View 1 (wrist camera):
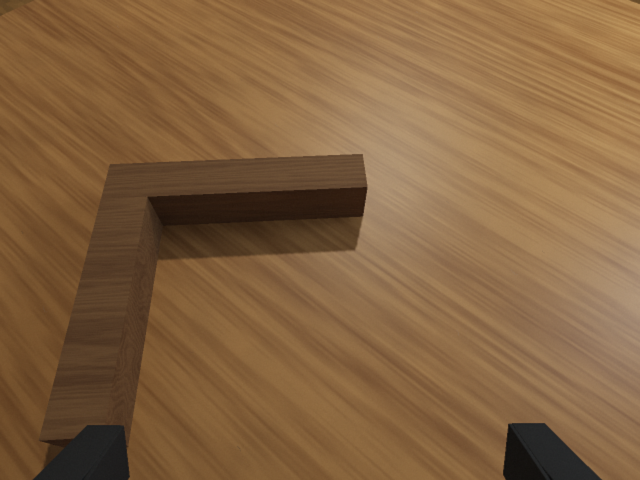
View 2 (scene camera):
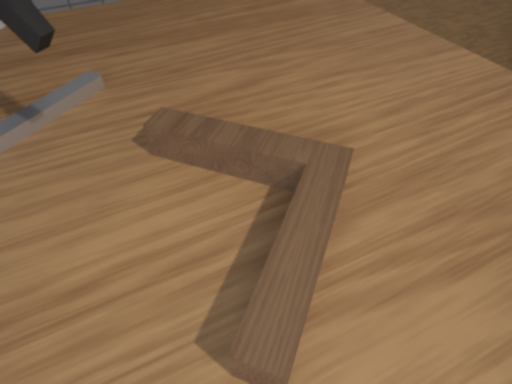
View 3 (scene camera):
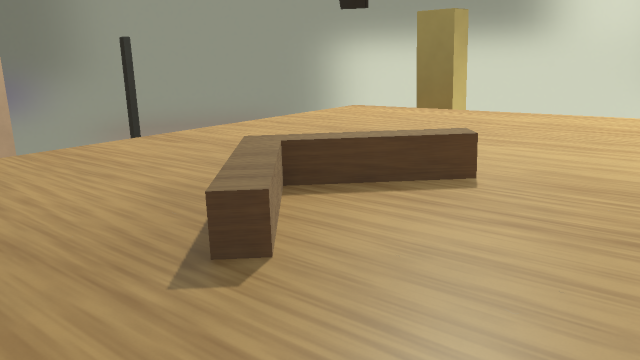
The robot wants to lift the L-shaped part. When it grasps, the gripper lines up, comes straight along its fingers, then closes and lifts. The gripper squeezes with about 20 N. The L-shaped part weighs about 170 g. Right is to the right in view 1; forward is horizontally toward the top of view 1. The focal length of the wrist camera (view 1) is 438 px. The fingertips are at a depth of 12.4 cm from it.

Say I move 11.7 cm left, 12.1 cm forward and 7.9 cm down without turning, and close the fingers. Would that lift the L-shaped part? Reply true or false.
true
